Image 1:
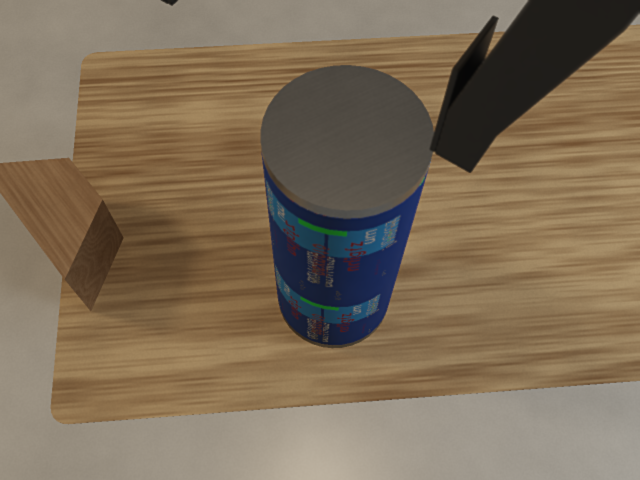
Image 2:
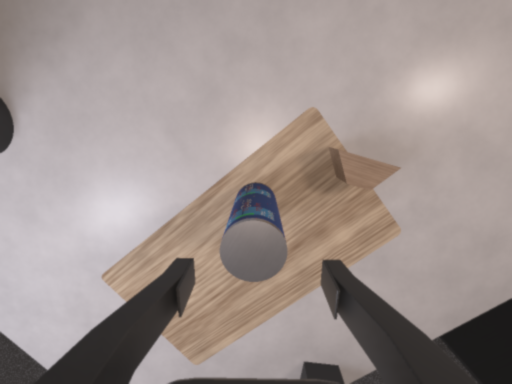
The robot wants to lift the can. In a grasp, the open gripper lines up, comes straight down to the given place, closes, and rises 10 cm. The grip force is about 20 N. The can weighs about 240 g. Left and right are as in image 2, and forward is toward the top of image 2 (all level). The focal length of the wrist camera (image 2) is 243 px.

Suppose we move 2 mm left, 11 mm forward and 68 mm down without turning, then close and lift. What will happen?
It slips out as the fingers close.
